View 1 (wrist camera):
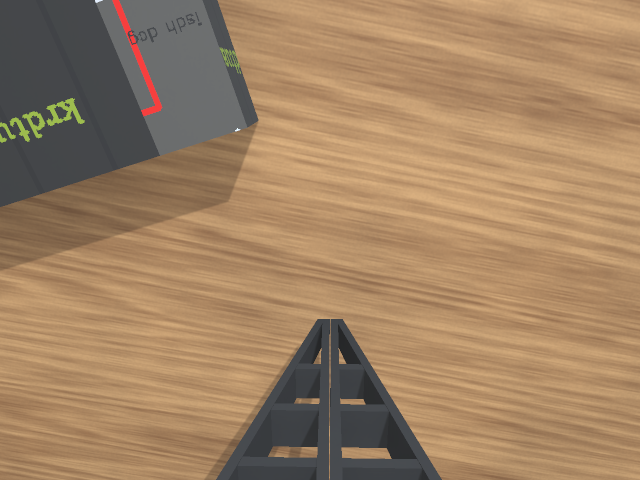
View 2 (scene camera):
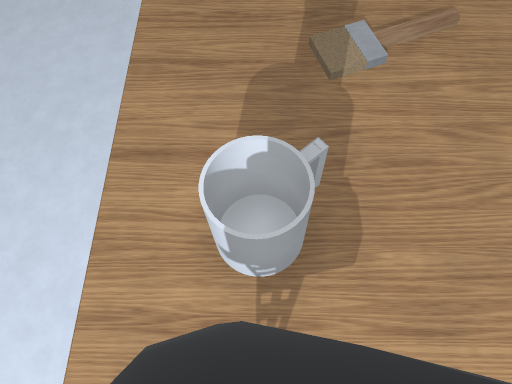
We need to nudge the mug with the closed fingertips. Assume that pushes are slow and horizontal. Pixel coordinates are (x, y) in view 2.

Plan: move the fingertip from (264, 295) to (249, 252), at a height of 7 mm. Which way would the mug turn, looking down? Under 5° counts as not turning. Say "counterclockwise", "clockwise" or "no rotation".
clockwise
